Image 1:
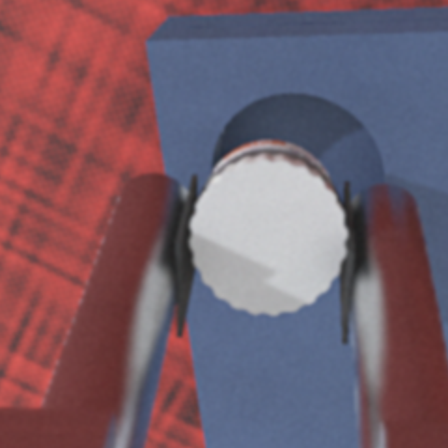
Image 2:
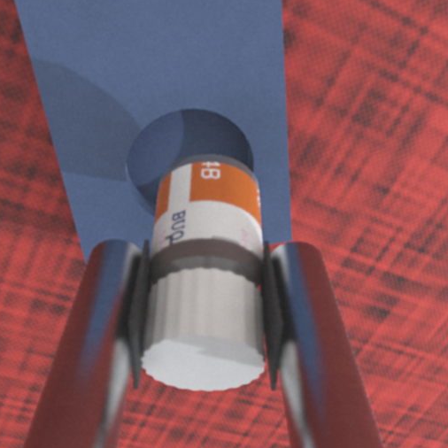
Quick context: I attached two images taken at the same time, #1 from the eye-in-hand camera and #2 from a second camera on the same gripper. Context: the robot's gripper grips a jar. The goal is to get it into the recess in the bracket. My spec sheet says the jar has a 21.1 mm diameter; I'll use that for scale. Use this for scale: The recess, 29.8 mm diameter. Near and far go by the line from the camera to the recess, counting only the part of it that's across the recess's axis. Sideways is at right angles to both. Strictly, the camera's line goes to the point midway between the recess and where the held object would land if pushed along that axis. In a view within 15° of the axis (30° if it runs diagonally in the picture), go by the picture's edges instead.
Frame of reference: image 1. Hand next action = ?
Swing the jar's tail end 2.3° left and 20.9° away from the camera, pivoting on its leading end. Then guide it straight in.
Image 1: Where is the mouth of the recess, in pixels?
(297,176)
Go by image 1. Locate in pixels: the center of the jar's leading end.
(270,204)
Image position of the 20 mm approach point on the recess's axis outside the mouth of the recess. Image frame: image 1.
(278,227)
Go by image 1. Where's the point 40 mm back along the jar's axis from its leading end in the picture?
(268,237)
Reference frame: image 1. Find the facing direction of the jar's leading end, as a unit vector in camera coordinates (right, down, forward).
[-0.05, -0.17, 0.98]
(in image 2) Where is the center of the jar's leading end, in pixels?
(209,183)
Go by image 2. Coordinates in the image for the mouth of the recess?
(190,170)
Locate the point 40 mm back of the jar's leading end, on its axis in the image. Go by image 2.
(203,359)
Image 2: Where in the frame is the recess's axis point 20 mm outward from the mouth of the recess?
(201,213)
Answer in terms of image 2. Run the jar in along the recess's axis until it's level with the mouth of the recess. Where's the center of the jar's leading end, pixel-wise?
(203,165)
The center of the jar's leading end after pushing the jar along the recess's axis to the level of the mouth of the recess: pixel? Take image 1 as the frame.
(280,181)
